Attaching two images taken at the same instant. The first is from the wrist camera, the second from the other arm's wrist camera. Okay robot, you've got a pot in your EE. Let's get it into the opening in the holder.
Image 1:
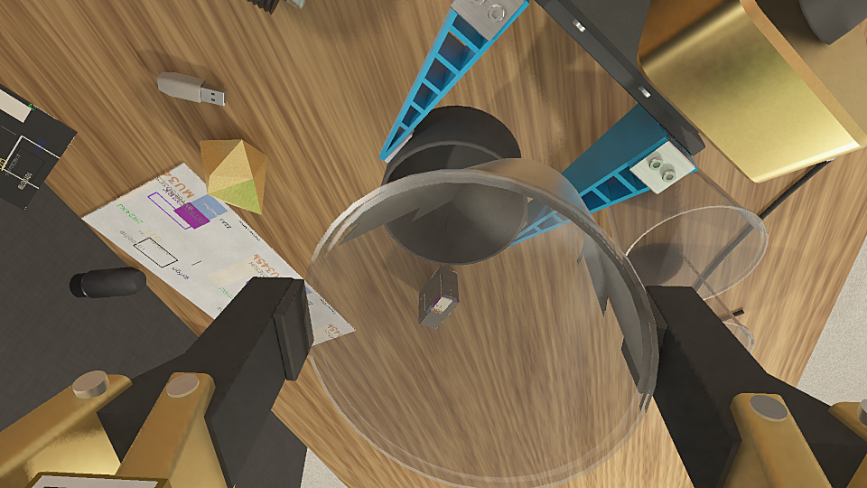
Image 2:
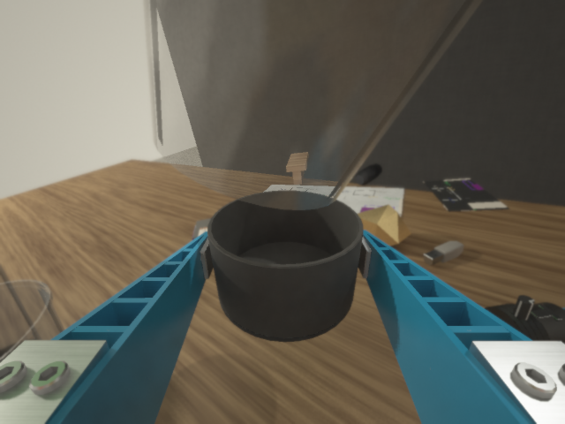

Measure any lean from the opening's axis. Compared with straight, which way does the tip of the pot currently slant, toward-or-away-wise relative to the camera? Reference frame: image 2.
Away from the camera
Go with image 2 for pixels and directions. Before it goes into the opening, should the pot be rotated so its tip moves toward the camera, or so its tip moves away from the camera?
It should be rotated so its tip moves toward the camera.
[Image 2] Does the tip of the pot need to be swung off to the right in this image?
Yes.
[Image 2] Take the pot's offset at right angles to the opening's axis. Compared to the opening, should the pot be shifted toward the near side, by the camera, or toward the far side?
Toward the far side, 26.9 mm.
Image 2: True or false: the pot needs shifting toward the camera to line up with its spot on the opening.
False
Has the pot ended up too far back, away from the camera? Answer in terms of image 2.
No
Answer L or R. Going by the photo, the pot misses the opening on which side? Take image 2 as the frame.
L
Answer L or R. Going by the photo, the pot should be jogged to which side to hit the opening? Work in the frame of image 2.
R
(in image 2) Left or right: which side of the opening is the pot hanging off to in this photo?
left
